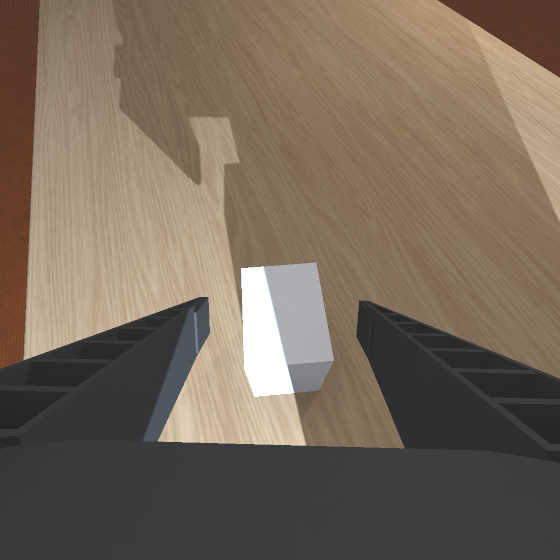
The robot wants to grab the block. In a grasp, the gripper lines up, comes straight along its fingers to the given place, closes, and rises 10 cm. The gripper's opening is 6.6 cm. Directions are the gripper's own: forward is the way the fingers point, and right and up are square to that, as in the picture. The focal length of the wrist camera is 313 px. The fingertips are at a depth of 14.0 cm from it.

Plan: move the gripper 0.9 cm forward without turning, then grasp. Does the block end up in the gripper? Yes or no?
No

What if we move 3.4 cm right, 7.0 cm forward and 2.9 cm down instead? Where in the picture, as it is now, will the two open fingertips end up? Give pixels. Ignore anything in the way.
(285, 319) and (381, 322)

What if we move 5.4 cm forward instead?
(229, 284) and (337, 286)

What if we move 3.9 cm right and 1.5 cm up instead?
(296, 284) and (450, 287)

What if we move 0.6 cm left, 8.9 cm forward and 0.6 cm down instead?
(229, 279) and (320, 280)
